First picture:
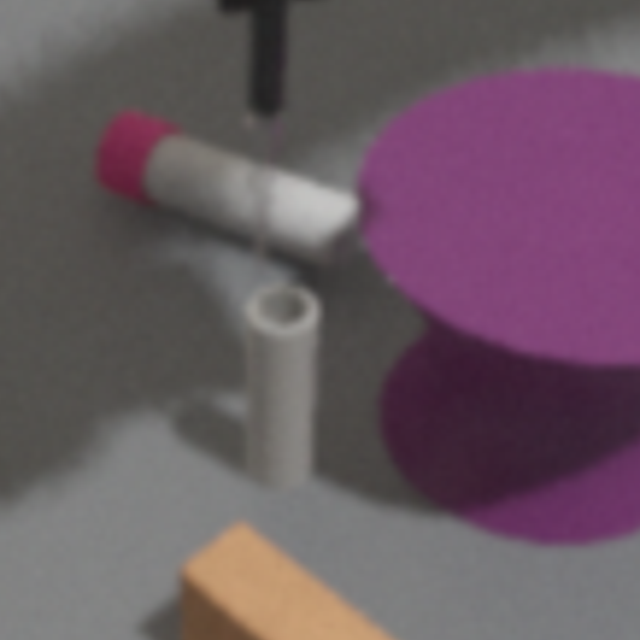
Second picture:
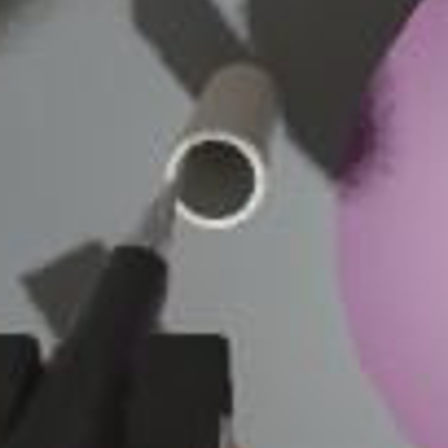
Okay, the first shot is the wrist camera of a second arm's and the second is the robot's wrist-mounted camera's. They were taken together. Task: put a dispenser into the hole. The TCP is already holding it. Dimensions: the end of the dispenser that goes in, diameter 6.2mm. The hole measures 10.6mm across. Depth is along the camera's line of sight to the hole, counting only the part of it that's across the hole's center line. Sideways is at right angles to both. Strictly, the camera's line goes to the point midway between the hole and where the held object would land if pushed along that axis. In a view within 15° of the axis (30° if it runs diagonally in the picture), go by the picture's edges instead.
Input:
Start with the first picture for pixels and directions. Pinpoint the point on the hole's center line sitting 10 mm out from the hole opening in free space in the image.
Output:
(283, 268)
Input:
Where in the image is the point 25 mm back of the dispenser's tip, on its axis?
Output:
(262, 173)
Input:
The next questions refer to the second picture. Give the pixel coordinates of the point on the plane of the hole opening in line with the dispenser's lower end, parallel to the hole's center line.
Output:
(179, 167)
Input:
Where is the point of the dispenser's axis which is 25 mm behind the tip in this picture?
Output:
(150, 236)
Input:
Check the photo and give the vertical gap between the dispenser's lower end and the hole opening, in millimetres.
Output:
6.0
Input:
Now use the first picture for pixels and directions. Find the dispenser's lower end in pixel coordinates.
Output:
(258, 283)
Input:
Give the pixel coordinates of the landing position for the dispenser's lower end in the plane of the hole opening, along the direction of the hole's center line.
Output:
(257, 306)
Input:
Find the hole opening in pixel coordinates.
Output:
(282, 307)
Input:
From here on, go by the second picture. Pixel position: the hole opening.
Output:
(214, 180)
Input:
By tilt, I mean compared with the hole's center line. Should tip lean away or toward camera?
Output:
toward
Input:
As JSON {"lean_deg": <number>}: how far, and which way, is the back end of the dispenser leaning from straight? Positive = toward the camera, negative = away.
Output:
{"lean_deg": 4}
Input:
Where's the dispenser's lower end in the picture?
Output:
(173, 180)
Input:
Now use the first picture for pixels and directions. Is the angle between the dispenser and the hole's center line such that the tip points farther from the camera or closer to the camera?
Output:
Closer
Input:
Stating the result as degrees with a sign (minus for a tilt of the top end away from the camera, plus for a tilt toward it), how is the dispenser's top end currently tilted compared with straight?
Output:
-4°
